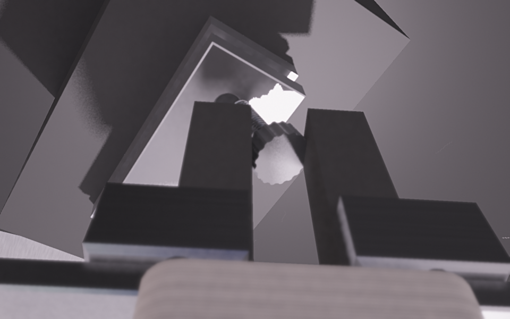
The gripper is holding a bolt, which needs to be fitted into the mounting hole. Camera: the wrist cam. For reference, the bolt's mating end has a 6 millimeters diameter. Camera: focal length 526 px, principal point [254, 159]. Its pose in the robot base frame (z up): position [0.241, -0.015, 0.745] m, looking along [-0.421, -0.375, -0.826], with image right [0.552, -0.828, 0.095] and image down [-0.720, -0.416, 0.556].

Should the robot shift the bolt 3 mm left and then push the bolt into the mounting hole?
No. Swing the bolt's rear end 19 deg left and 4 deg toward the camera, pivoting on its tip. Then make that move, and slide it straight in.
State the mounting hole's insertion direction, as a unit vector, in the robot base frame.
[0.00, 0.00, -1.00]
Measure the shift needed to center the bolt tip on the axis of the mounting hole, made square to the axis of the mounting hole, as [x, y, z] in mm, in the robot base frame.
[-2.0, 2.4, 0.0]
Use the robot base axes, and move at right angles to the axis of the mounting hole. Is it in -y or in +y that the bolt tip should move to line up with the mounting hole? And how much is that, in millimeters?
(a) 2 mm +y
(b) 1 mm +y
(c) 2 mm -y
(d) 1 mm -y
a
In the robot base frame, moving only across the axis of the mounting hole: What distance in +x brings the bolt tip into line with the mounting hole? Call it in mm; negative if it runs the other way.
-2
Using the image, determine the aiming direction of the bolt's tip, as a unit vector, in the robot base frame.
[-0.16, 0.29, -0.94]
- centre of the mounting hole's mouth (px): [227, 106]
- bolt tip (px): [239, 109]
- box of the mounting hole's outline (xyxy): [214, 94, 241, 117]
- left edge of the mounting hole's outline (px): [214, 107]
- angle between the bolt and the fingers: 24 deg
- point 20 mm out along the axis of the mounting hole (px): [232, 145]
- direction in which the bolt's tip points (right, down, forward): [-0.42, -0.53, 0.73]
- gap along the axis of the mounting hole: 3 mm
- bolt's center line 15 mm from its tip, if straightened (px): [244, 138]
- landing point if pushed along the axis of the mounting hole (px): [239, 104]
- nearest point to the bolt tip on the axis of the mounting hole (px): [228, 111]
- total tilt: 19 deg
